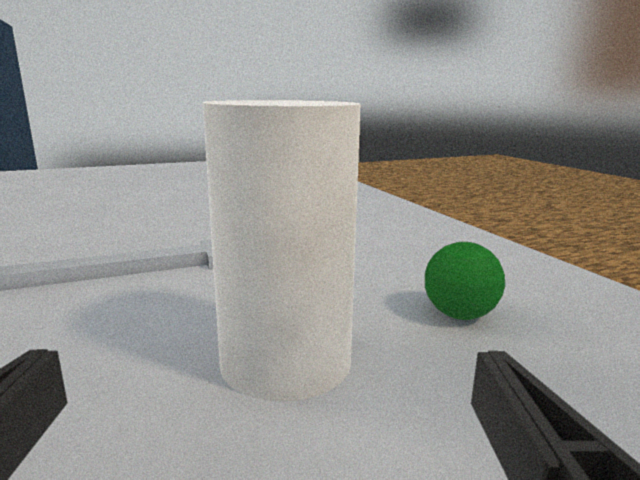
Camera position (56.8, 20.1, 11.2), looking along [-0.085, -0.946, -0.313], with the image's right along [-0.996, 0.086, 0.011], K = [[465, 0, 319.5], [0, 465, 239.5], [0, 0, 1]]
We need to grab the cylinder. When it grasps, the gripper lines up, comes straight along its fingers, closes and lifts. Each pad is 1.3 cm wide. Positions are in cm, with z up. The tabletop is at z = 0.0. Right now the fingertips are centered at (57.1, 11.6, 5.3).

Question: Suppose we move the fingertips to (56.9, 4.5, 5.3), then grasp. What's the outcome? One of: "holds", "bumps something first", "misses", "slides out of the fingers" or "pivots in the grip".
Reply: slides out of the fingers

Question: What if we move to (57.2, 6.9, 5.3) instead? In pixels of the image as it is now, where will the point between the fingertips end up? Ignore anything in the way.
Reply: (267, 287)

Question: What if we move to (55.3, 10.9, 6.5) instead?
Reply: (349, 310)

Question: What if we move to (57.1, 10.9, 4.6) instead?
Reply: (271, 385)

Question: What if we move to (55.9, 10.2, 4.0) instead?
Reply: (318, 385)

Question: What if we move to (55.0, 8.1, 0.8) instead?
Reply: (342, 430)

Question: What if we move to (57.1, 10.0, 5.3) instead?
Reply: (270, 338)

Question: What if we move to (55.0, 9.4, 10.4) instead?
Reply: (361, 125)

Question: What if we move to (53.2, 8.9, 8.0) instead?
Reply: (421, 219)
